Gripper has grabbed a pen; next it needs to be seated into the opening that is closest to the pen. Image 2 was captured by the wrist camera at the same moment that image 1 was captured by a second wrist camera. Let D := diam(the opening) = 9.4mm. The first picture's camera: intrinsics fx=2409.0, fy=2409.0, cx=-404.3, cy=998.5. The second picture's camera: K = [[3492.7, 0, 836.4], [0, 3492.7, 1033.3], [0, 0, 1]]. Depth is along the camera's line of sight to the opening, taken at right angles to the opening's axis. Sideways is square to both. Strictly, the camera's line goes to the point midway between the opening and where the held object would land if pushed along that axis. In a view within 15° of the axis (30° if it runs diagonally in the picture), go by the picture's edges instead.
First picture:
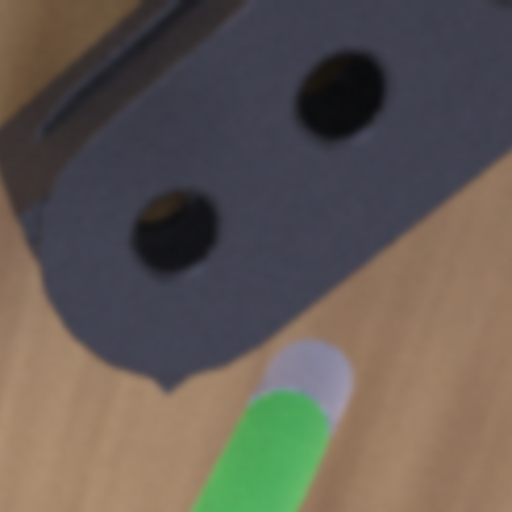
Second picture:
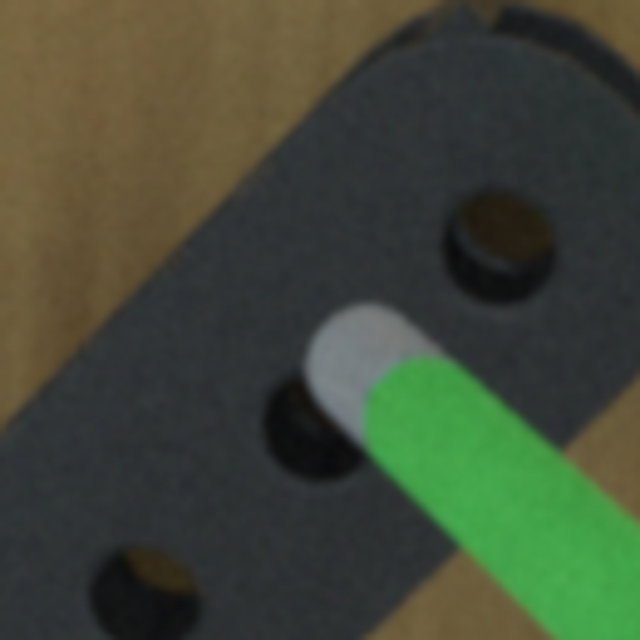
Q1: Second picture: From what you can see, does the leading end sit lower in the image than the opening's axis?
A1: no
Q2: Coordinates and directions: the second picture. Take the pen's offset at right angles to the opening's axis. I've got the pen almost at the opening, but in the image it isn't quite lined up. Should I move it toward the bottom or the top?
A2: bottom
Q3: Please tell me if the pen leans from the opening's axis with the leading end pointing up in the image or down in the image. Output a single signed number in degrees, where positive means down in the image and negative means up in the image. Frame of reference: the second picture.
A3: -1
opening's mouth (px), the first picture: (178, 235)
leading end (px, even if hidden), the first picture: (310, 377)
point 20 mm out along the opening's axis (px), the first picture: (214, 305)
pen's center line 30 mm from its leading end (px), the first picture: (252, 495)
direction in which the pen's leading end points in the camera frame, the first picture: [0.40, -0.55, 0.74]
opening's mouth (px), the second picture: (497, 253)
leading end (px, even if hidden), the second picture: (361, 360)
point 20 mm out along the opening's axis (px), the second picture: (474, 316)
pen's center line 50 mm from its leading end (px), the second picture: (599, 583)
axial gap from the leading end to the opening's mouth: 36.2 mm
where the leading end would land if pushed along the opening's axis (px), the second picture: (415, 241)
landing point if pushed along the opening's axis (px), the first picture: (235, 244)
